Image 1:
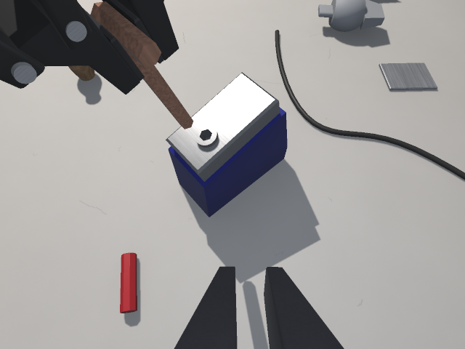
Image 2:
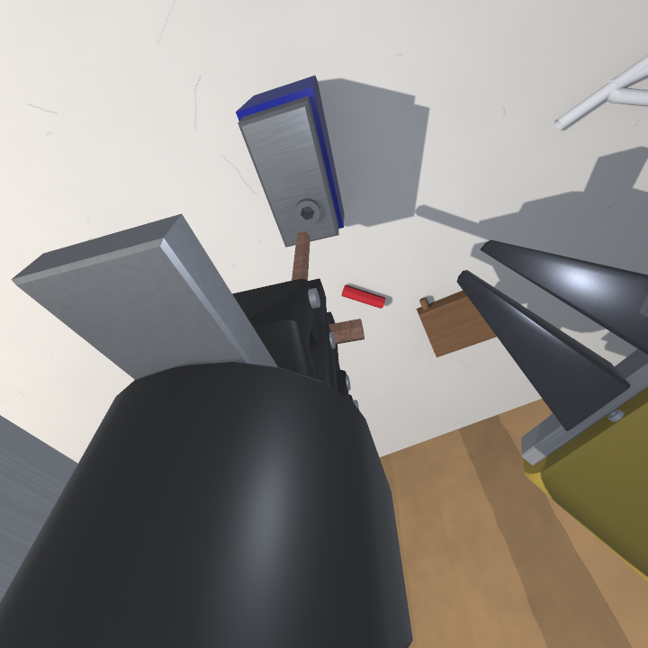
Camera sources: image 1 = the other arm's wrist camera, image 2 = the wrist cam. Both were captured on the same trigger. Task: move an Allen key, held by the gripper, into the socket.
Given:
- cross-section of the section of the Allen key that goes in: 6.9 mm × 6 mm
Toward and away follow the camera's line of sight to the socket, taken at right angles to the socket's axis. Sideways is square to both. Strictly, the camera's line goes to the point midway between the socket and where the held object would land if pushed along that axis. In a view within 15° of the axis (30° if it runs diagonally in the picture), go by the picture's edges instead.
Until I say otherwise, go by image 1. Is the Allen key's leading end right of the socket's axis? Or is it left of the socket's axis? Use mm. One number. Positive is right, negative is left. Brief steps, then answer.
Tip at [187, 123], socket at [205, 135]
Gap along the axis ≈ 14.9 mm
Pushed straight in, it lands at [196, 137]
Its miss has a component of 9.2 px left
Scale that way ≈ 1.86 px/mm
Offset = 9.2 / 1.86 = 4.9 mm
Final answer: -4.9
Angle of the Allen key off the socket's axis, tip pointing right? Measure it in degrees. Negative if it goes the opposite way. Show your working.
Tip at [187, 123]
50 mm back along its center line: [132, 51]
If it were straight, that would be at [137, 48]
The difference has a component of 5.5 px left
At about 2.99 px/mm, that's 5.5 / 2.99 = 1.8 mm
Its tail end leans asin(1.8 / 50) = 2° that way, so its tip points right
Final answer: 2
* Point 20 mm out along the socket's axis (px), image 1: [194, 115]
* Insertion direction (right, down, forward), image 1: [0.19, 0.34, 0.92]
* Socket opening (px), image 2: [307, 213]
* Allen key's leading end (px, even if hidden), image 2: [303, 237]
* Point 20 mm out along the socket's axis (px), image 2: [305, 232]
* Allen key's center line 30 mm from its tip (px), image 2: [299, 276]
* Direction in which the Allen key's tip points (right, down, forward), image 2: [0.00, -0.73, 0.69]
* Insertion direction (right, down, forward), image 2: [0.00, -0.70, 0.71]
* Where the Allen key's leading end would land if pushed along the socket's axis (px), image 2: [304, 222]
